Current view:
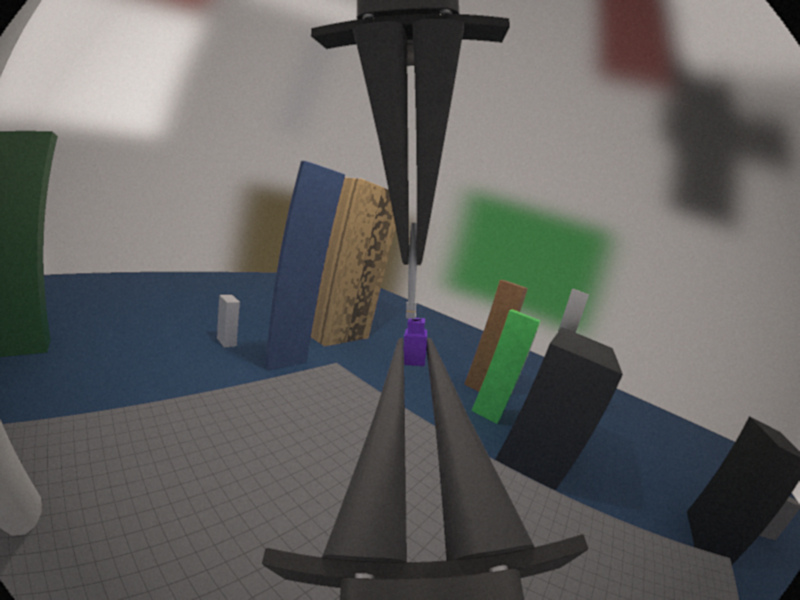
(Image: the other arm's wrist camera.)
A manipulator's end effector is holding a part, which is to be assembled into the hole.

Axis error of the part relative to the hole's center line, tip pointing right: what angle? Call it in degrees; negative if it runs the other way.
0
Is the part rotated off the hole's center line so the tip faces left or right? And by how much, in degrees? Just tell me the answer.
0 deg
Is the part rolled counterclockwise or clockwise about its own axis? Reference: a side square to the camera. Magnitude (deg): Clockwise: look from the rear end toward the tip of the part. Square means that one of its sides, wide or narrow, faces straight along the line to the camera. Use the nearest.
Unclear from this view: probably between 27 deg clockwise and 26 deg counterclockwise. I'd look again from closer, or from another side.
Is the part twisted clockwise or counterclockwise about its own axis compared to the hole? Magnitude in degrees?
Unclear from this view: somewhere between 49 deg clockwise and 4 deg counterclockwise. I'd look again from closer, or from another side.
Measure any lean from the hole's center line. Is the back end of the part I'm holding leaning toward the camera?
No.
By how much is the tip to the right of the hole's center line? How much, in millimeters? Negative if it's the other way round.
-3
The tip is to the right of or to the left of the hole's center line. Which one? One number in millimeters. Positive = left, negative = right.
3
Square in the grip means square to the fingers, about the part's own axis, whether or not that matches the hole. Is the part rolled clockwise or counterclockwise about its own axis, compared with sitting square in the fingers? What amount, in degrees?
Hard to tell from this view: probably between 36 deg clockwise and 17 deg counterclockwise. I'd look again from closer, or from another side.
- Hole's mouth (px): [416, 320]
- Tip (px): [410, 317]
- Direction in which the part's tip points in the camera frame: [-0.03, 0.99, 0.14]
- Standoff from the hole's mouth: 1 mm
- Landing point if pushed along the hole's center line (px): [410, 320]
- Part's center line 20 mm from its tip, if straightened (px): [412, 280]
